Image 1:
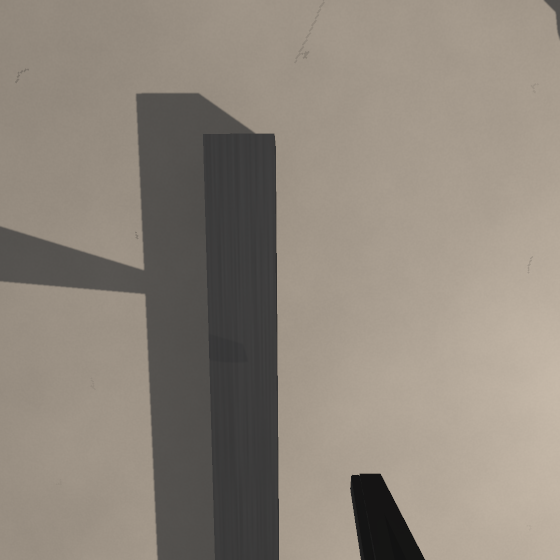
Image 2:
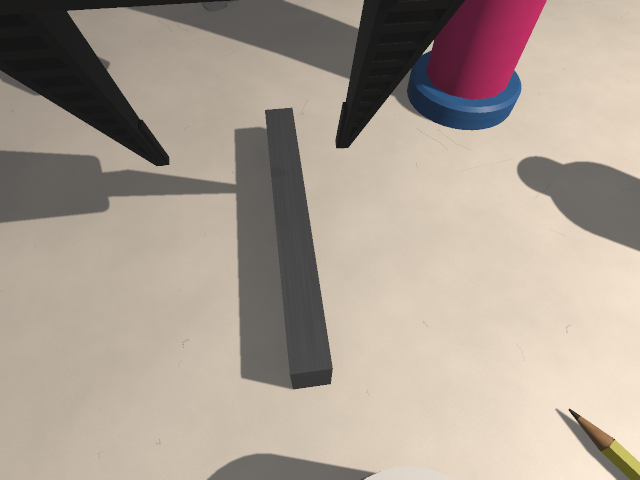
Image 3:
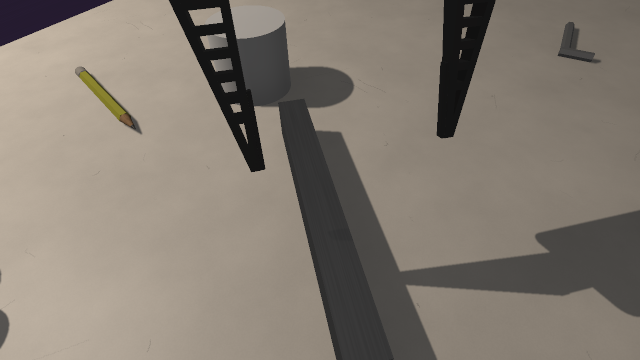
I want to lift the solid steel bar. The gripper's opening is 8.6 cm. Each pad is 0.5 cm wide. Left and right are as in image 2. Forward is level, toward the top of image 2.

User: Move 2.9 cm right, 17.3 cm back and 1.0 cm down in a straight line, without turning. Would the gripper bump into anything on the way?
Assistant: Yes.
